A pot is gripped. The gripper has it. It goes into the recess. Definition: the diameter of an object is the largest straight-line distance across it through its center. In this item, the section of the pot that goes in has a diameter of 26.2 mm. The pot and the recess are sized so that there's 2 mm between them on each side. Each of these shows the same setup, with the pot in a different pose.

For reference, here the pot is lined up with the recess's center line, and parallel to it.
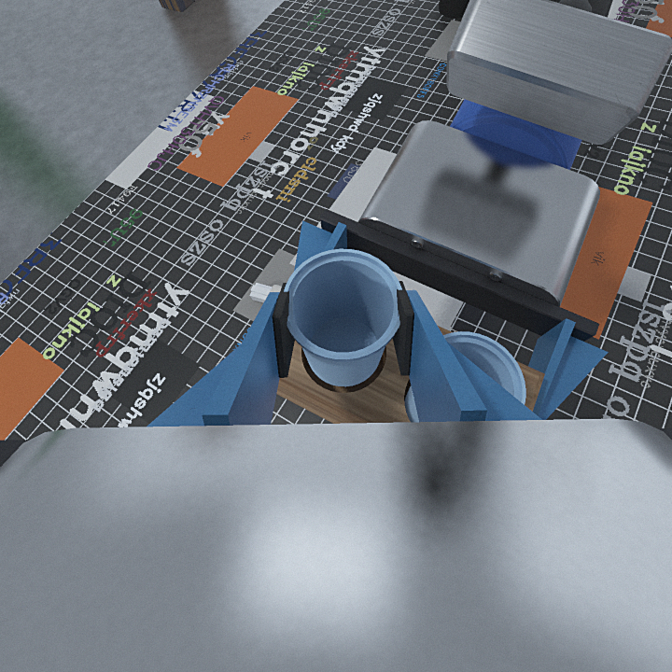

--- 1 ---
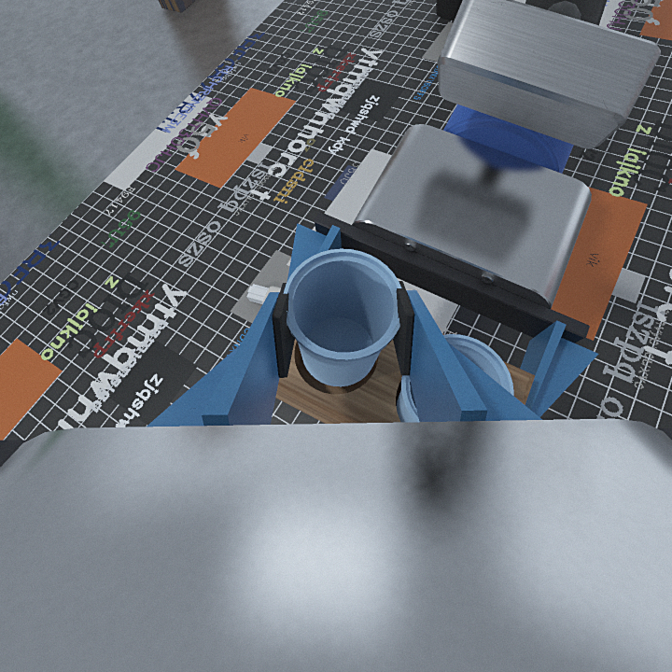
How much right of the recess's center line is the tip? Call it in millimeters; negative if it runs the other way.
1.0
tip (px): (339, 350)

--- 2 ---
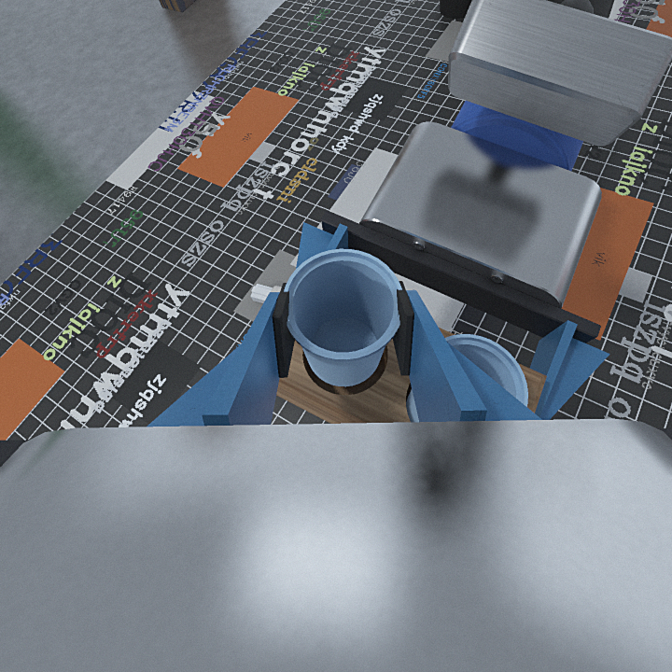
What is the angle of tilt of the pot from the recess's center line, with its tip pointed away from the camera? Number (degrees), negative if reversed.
0
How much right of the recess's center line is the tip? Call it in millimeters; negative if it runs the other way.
-0.5
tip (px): (343, 350)

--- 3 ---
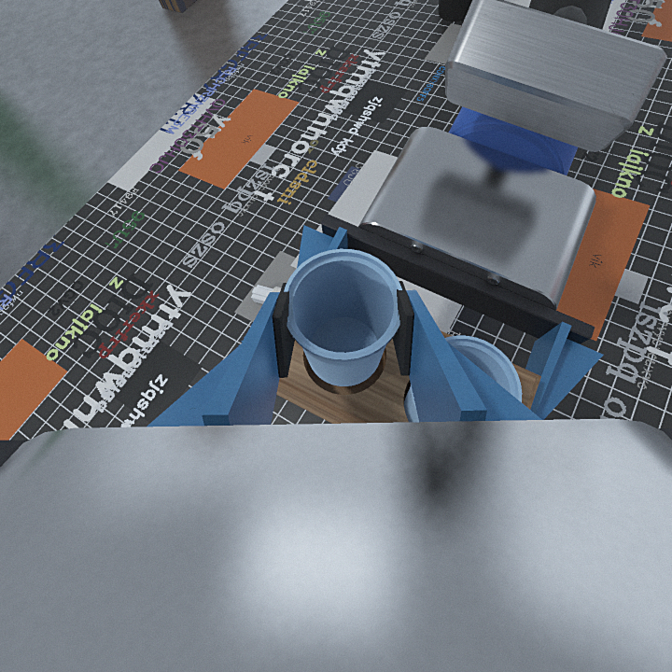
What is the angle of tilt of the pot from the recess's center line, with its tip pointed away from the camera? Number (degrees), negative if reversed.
0
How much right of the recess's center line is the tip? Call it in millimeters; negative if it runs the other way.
-0.1
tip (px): (344, 349)
